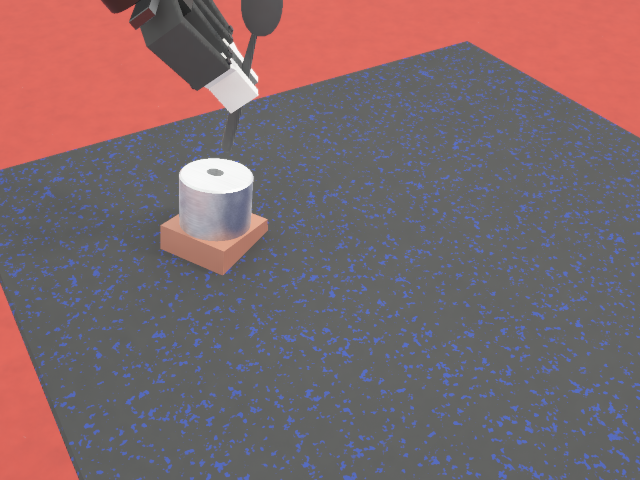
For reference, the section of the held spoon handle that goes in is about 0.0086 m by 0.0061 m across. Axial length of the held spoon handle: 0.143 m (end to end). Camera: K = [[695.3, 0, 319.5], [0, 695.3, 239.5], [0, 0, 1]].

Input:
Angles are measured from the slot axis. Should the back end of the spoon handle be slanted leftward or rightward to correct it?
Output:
It should be slanted leftward.

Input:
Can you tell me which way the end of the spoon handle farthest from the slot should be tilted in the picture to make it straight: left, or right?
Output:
Left

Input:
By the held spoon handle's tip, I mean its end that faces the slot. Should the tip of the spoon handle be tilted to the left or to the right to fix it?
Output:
The tip should be tilted to the right.

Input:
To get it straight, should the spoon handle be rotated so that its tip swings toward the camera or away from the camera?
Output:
Toward the camera

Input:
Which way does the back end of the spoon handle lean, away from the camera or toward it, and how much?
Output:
Toward the camera, 18.5 degrees.

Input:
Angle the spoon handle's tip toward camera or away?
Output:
toward

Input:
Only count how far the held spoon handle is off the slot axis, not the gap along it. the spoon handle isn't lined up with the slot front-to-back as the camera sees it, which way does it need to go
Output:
forward, toward the camera

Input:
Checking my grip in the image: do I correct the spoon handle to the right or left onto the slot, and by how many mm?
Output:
Left, 7.1 mm

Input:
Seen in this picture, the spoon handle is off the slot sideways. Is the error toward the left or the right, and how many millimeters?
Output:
Toward the right, 7.1 mm

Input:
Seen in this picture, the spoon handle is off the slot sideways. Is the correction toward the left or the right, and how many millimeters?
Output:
Toward the left, 7.1 mm
